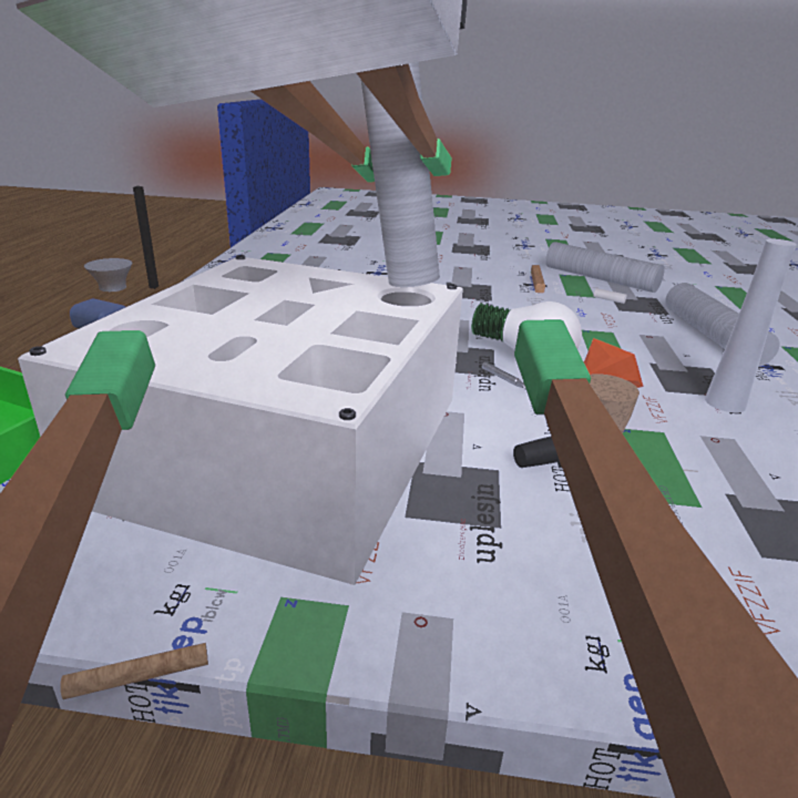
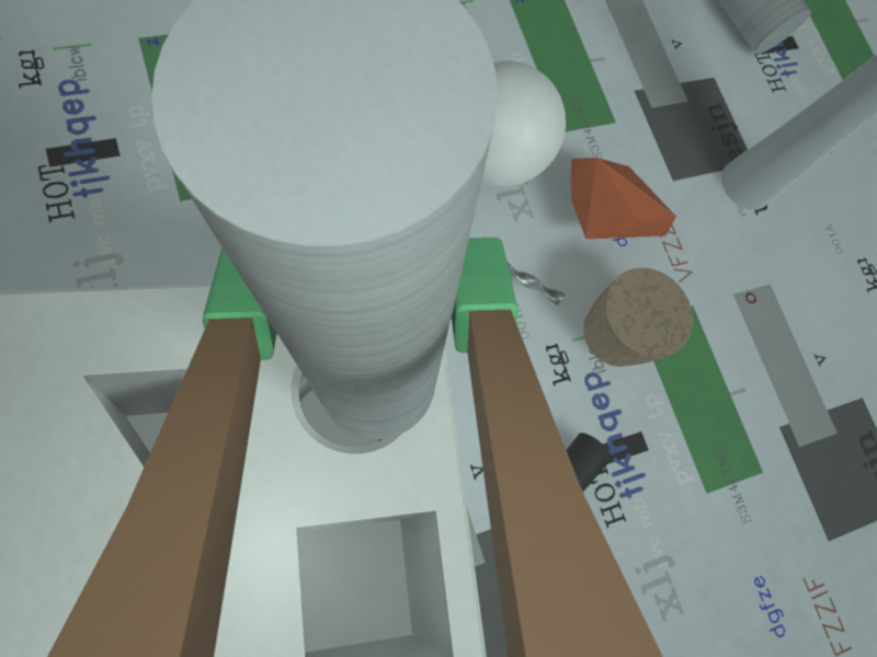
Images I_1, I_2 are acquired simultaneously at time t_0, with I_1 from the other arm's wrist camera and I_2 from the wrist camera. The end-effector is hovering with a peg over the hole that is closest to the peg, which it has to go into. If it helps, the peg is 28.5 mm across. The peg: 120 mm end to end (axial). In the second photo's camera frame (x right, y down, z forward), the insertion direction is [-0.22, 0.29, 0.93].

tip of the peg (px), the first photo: [414, 279]
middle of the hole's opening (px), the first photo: [406, 296]
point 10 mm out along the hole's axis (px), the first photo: [407, 279]
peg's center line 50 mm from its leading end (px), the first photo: [403, 185]
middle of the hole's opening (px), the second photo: [355, 390]
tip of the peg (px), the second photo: [377, 381]
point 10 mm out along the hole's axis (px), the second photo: [360, 381]
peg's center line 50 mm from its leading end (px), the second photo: [367, 324]
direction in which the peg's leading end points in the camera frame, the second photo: [-0.05, 0.27, 0.96]
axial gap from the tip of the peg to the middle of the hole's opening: 10.4 mm
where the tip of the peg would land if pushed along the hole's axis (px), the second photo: [371, 390]
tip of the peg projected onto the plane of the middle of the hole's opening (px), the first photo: [413, 297]
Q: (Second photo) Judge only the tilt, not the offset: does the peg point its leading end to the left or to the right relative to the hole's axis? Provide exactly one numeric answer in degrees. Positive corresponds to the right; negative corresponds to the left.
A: 10
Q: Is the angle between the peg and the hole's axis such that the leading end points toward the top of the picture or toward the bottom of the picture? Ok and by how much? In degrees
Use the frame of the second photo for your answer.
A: up, 2 degrees
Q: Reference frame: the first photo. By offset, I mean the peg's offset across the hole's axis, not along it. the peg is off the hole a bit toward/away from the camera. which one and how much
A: toward, 1.5 mm
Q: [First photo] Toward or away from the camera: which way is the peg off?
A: Toward the camera
